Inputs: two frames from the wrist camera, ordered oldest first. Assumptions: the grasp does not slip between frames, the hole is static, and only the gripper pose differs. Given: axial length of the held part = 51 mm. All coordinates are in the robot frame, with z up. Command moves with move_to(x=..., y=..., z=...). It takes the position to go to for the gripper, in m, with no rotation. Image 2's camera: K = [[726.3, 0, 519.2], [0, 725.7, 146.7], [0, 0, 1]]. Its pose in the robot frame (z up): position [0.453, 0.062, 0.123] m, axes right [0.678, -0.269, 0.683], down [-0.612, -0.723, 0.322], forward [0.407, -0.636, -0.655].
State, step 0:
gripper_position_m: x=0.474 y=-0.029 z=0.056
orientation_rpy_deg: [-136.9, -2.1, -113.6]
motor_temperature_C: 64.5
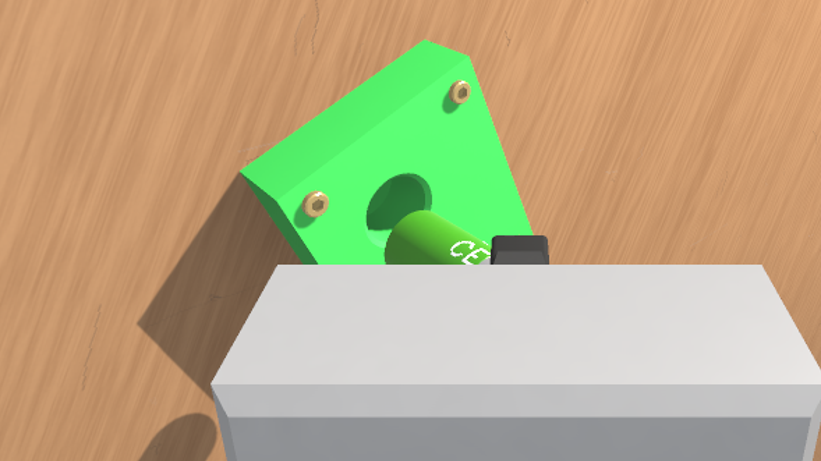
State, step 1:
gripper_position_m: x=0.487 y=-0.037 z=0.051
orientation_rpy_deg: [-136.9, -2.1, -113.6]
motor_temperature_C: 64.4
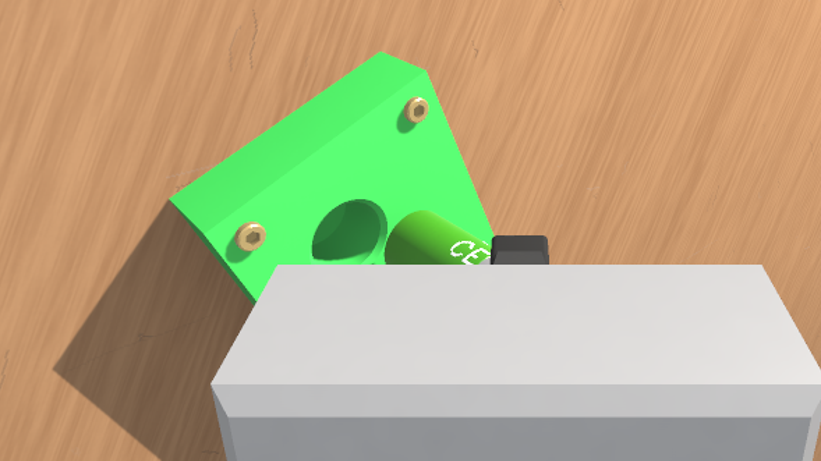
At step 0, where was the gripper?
x=0.474 y=-0.029 z=0.056

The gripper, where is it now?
x=0.487 y=-0.037 z=0.051
